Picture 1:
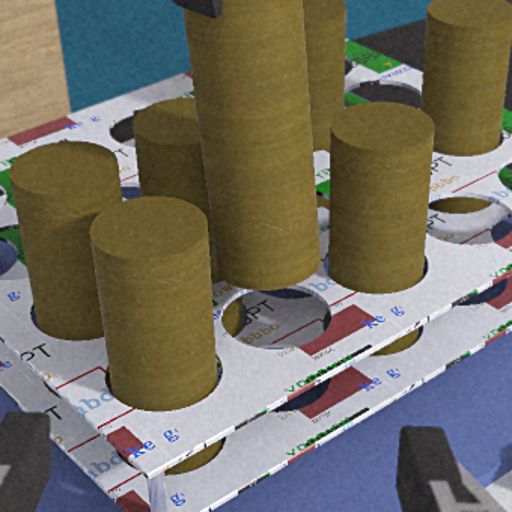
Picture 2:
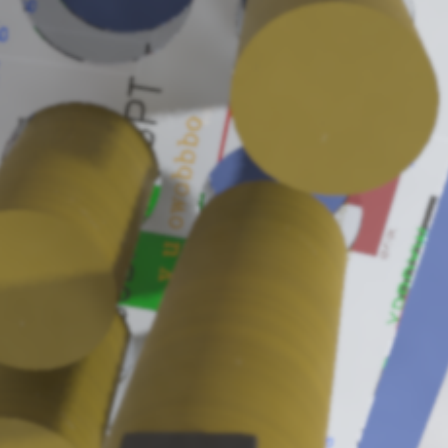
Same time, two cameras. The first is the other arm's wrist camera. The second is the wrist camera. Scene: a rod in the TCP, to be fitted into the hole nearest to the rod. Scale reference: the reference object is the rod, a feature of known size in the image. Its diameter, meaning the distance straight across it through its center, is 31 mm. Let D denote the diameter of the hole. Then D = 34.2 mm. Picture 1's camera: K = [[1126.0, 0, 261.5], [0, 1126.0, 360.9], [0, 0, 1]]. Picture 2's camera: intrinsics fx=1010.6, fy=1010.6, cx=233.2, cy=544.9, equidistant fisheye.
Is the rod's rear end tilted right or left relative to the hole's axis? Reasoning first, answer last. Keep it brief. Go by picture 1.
Leading end at [269, 262]
50 mm back along its center line: [252, 105]
If it were straight, that would be at [265, 109]
The difference has a component of 12.4 px left
At about 3.68 px/mm, that's 12.4 / 3.68 = 3.4 mm
Its rear end leans asin(3.4 / 50) = 4° that way, so its leading end points right
Answer: left
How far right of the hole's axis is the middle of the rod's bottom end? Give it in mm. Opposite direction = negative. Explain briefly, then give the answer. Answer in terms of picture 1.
Leading end at [269, 262], hole at [276, 314]
Gap along the axis ≈ 18.5 mm
Pushed straight in, it lands at [270, 312]
Its miss has a component of 5.6 px left
Scale that way ≈ 3.24 px/mm
Offset = 5.6 / 3.24 = 1.7 mm
Answer: -1.7
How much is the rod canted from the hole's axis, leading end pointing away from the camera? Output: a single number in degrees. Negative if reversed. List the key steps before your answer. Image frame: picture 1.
Leading end at [269, 262]
50 mm back along its center line: [252, 105]
If it were straight, that would be at [265, 109]
The difference has a component of 4.8 px farther from the camera
At about 1.68 px/mm, that's 4.8 / 1.68 = 2.9 mm
Its rear end leans asin(2.9 / 50) = 3° that way, so its leading end points closer to the camera
Answer: -3
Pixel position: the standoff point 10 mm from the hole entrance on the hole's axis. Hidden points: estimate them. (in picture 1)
[275, 288]
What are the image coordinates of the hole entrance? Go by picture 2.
[279, 213]
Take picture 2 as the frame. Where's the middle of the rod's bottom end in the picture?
[267, 253]
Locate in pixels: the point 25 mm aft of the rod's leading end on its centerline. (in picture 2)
[250, 317]
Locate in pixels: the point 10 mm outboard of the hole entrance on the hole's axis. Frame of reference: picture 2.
[279, 233]
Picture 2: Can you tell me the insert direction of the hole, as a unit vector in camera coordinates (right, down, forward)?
[0.05, -0.69, 0.72]
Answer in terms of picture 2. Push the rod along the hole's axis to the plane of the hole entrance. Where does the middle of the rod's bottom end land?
[269, 213]
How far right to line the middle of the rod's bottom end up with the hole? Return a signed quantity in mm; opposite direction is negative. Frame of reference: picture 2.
+2.1
